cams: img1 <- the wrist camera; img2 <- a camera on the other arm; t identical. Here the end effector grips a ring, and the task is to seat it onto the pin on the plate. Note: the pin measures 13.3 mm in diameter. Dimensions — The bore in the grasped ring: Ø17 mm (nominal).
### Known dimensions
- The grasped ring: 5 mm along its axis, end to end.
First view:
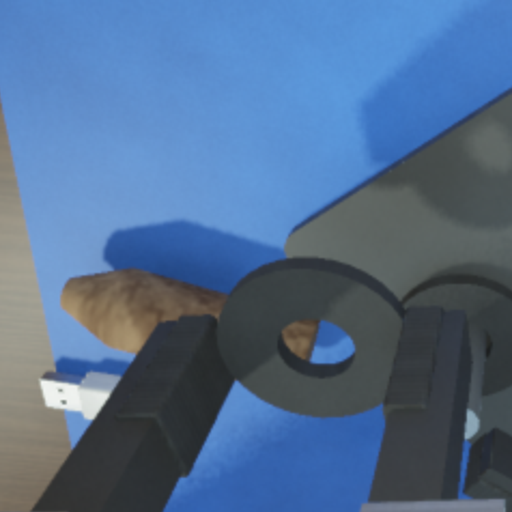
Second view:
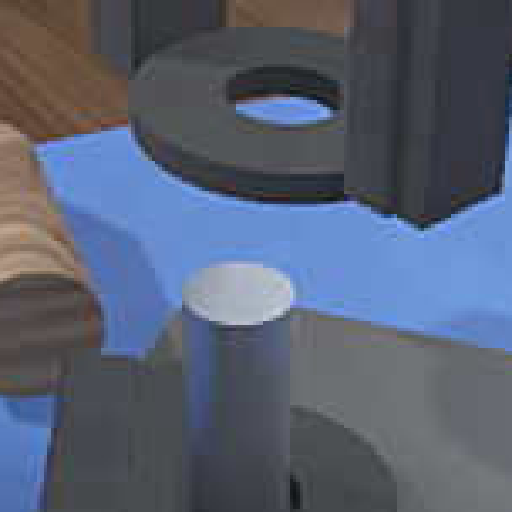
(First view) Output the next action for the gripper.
Swing the ring's tail end 3 degrees left, pivoting on its leading end. Shift the ring 35.7 mm right and 20.2 mm away from the camera. Then guide it straight on.
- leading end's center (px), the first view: [320, 335]
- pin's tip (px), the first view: [453, 423]
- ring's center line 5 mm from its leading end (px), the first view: [316, 349]
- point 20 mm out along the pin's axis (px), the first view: [445, 483]
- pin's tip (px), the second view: [239, 292]
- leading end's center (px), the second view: [282, 124]
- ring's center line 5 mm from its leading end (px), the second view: [284, 94]
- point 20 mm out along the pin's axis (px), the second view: [240, 145]
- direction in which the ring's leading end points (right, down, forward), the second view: [-0.05, 0.73, 0.68]
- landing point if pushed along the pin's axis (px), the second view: [281, 133]
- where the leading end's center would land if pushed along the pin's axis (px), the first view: [321, 331]
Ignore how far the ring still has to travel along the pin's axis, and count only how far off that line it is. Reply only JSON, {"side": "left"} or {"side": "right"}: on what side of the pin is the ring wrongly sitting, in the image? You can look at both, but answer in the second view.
{"side": "right"}
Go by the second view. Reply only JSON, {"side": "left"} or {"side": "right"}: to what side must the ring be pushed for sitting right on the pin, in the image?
{"side": "left"}
